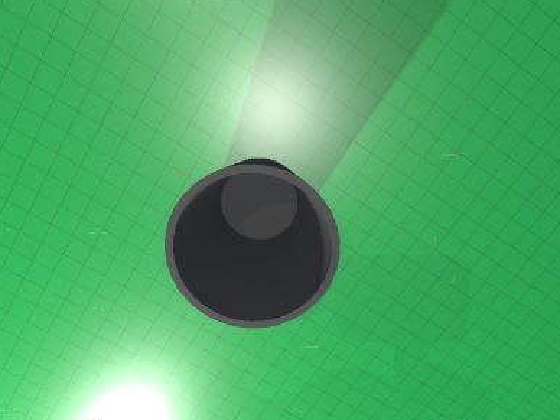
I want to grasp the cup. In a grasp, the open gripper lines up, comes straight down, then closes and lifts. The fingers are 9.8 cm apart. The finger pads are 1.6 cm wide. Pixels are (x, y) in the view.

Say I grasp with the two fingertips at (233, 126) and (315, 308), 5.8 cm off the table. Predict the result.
It's held firmly, and lifts cleanly.
